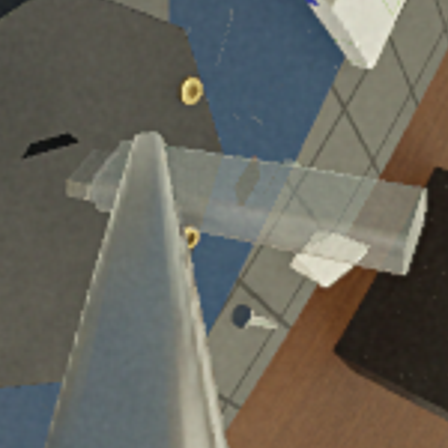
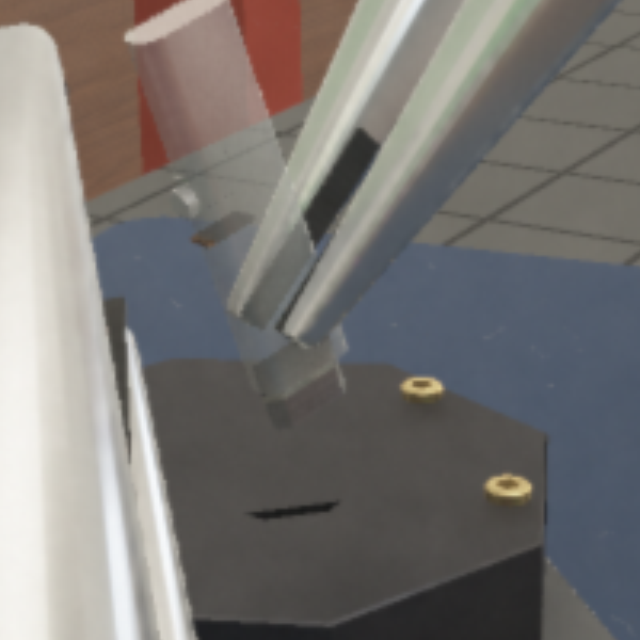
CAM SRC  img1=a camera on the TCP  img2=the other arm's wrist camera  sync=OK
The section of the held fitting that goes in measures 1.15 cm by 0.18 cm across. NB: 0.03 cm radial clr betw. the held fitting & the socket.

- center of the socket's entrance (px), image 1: (50, 144)
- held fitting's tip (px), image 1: (82, 168)
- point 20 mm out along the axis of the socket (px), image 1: (120, 174)
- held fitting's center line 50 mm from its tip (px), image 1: (386, 225)
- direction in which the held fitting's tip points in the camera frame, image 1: [-0.86, -0.18, 0.49]
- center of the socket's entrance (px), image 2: (294, 511)
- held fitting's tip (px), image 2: (314, 409)
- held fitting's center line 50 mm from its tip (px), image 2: (187, 49)
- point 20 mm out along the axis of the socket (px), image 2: (290, 364)
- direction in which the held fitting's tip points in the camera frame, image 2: [0.34, 0.84, 0.42]
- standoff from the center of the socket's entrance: 1.4 cm
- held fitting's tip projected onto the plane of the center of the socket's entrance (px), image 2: (317, 508)
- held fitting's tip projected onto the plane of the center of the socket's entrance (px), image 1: (37, 147)

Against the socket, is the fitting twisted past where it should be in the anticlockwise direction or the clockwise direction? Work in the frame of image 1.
anticlockwise

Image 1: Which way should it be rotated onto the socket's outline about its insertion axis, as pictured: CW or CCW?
CW

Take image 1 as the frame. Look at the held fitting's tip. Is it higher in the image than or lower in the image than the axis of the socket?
lower

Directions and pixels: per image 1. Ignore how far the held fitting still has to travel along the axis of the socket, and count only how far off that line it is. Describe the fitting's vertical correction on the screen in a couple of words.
Move it up

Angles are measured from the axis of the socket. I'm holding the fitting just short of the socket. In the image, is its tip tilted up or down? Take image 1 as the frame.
Down

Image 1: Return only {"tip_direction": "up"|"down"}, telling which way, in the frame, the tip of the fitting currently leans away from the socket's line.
{"tip_direction": "down"}

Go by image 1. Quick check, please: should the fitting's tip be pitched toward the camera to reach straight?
No

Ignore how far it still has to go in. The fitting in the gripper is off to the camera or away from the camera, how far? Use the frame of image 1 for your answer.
To the camera, 2 mm.

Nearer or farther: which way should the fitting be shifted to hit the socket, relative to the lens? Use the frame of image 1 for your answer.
Farther

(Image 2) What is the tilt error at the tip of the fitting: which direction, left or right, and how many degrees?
Right, 16°

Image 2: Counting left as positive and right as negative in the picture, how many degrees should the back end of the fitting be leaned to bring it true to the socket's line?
-16°

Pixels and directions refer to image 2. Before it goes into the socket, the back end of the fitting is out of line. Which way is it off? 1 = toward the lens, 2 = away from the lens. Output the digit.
1

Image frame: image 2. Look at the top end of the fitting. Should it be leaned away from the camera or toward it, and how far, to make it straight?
Away from the camera, 7 degrees
